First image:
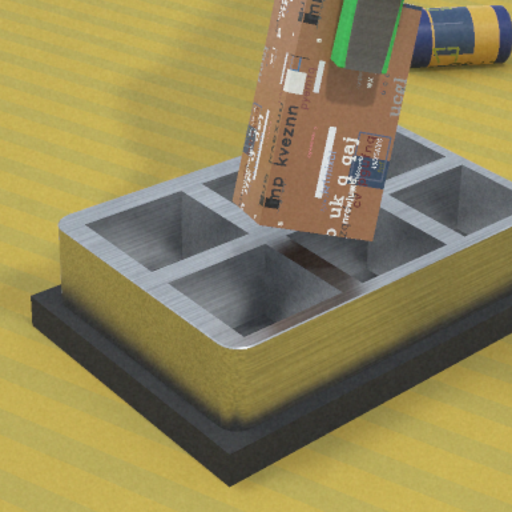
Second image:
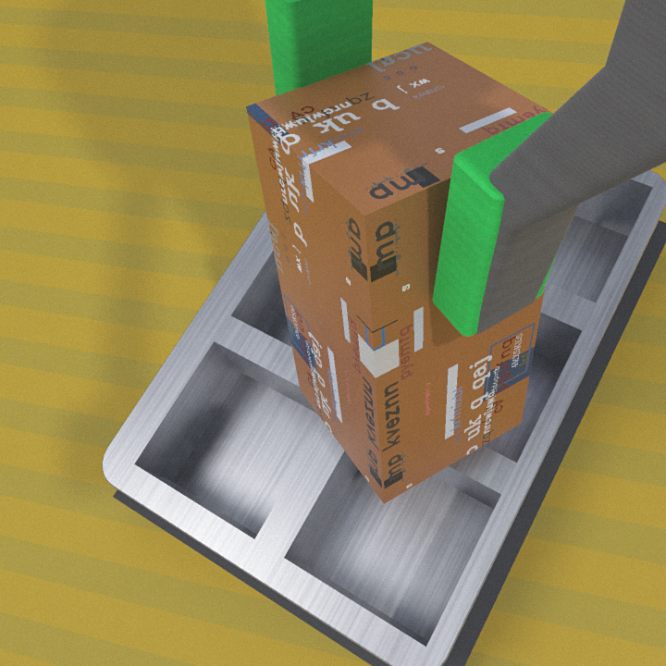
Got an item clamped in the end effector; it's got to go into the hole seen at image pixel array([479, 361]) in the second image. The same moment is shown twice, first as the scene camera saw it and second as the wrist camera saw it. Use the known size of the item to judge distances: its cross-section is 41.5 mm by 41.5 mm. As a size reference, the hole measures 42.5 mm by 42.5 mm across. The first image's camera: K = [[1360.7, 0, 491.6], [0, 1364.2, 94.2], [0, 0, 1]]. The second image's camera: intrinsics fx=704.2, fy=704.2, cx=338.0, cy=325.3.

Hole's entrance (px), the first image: (366, 240)
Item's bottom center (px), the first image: (300, 220)
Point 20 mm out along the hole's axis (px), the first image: (369, 192)
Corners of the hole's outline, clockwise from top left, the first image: (285, 235), (370, 201), (447, 244), (362, 283)
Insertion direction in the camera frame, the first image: [-0.08, 0.91, 0.40]
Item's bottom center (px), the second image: (406, 406)
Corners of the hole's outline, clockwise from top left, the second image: (446, 270), (582, 330), (517, 462), (378, 391)
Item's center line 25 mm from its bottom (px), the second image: (405, 341)
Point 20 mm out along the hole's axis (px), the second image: (482, 336)
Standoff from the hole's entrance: 12.2 mm
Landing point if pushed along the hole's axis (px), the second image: (409, 417)
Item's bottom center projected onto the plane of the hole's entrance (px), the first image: (299, 250)
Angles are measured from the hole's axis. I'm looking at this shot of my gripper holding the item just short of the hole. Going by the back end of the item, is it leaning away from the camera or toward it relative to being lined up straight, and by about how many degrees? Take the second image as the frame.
Away from the camera, 22°
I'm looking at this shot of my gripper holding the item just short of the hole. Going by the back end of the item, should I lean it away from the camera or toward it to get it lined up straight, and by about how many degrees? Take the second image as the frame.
Toward the camera, 22°
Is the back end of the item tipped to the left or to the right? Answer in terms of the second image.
right
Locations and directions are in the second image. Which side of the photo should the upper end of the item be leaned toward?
The left.
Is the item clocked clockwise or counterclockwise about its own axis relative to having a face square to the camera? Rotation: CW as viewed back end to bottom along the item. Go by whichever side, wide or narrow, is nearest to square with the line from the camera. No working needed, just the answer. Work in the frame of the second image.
Counterclockwise
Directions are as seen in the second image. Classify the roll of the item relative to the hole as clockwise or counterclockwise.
Clockwise
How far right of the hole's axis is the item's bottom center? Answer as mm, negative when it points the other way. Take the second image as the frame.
-20.0
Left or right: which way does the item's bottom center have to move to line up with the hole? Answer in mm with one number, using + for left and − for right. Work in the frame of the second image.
-20.0
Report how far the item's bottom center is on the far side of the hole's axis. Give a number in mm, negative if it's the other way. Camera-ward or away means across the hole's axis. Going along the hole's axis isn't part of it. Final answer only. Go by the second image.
-16.3
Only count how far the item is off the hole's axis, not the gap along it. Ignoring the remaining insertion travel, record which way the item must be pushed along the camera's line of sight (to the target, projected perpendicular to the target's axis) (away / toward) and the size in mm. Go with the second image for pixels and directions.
Away, 16.3 mm
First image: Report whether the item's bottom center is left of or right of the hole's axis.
Left
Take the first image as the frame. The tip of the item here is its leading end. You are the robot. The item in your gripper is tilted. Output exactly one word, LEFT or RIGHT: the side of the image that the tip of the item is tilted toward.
LEFT
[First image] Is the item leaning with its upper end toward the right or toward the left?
Its upper end is leaning toward the right.
